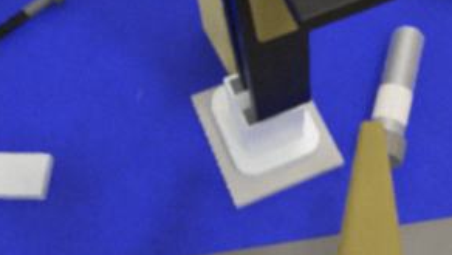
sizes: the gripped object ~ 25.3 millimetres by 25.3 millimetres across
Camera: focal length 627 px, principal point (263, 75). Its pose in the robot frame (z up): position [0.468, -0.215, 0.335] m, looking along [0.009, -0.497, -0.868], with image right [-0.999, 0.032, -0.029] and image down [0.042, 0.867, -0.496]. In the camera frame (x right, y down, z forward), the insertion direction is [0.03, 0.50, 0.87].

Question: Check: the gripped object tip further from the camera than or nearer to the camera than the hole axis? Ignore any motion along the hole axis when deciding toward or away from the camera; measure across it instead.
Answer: nearer
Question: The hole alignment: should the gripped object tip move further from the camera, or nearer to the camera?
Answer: further
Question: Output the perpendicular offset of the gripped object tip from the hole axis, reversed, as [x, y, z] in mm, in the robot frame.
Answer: [4.5, -3.1, 0.0]
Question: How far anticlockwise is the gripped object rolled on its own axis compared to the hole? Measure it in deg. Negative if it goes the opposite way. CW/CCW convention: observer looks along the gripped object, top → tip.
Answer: -1
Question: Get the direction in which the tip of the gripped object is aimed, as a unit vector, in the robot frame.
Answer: [-0.05, 0.02, -1.00]
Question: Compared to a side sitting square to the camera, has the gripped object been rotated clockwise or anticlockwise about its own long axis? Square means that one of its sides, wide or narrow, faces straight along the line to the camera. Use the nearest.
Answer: anticlockwise
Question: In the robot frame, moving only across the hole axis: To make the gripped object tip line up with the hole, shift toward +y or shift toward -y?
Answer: -y
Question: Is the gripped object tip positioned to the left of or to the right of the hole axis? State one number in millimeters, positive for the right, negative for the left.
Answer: +4.5
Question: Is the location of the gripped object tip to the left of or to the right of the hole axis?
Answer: right
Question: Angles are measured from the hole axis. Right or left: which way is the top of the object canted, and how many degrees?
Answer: Left, 3 degrees
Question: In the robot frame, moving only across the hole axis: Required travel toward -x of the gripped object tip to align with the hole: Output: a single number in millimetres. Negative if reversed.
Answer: -4.5
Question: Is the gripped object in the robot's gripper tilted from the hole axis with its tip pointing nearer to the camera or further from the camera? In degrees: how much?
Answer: nearer, 1 degree
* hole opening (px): (264, 92)
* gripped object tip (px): (273, 89)
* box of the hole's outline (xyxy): [228, 62, 300, 124]
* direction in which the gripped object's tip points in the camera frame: [0.08, 0.51, 0.85]
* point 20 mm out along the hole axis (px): (262, 71)
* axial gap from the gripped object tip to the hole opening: 8.6 mm
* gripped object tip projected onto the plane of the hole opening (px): (274, 98)
